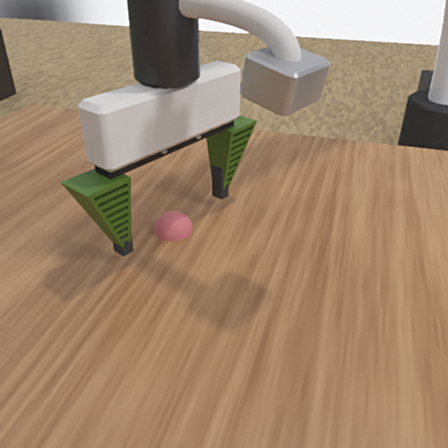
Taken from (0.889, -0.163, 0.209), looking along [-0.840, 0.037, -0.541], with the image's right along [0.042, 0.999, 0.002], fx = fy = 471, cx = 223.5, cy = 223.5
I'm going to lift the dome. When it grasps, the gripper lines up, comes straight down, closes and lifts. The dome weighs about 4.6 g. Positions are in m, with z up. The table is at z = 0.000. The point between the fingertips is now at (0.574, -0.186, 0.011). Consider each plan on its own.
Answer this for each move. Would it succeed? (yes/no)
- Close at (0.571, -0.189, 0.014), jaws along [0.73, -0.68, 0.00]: no
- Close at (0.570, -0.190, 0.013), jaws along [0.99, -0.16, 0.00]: no
